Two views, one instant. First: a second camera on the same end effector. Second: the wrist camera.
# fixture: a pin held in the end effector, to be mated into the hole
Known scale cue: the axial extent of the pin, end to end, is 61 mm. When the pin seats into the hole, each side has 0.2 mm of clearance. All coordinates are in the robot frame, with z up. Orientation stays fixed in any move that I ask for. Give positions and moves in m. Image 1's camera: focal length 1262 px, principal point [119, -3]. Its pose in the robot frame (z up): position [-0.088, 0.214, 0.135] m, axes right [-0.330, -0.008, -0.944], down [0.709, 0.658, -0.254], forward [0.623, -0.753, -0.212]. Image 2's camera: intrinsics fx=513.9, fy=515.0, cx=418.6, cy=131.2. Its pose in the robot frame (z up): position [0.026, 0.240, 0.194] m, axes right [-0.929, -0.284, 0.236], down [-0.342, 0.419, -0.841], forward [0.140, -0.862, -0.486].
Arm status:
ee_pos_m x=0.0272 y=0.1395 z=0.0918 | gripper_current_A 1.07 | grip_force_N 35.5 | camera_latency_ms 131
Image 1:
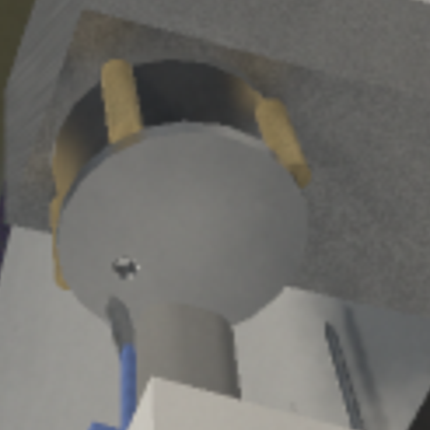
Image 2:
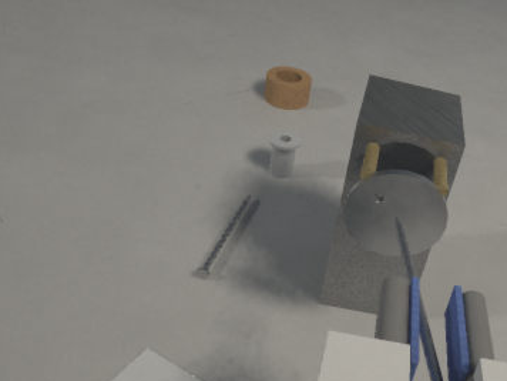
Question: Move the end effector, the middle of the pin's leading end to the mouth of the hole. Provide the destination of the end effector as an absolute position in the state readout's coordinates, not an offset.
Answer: x=0.0365 y=0.1272 z=0.0867

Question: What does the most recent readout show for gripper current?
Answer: 1.07 A

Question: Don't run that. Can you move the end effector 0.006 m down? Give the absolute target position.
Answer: x=0.0272 y=0.1395 z=0.0858
